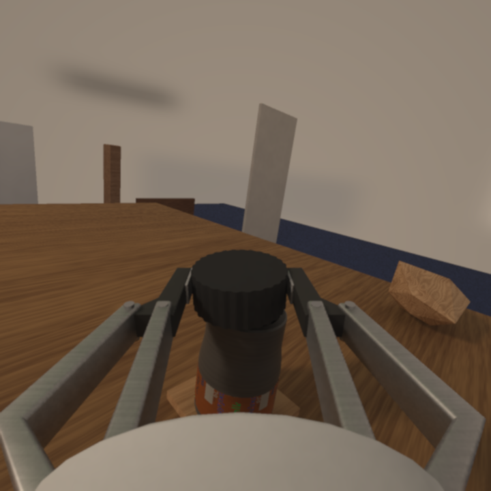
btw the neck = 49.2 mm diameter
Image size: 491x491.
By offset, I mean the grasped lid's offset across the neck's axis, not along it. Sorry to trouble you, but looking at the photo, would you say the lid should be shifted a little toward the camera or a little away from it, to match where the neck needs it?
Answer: away
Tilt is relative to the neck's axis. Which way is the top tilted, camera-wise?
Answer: Toward the camera.
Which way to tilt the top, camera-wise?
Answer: Away from the camera.
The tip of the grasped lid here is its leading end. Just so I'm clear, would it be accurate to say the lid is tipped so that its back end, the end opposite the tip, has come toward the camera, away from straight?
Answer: Yes
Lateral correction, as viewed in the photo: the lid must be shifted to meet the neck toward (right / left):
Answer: Right
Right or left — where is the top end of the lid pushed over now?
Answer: It is pushed over to the left.
